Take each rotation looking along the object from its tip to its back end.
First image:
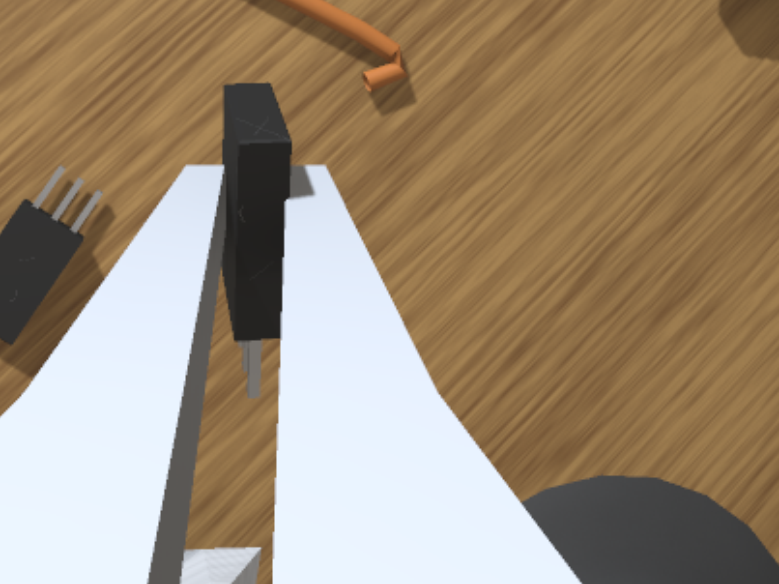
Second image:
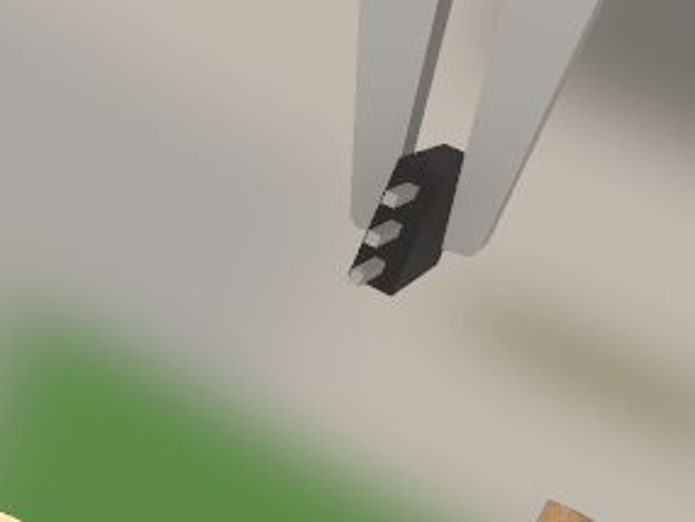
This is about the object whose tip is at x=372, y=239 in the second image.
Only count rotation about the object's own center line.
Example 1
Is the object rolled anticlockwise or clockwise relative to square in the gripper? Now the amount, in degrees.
Clockwise, 10°
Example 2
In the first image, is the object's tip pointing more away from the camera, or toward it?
Away
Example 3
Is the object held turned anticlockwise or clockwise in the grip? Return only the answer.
Clockwise
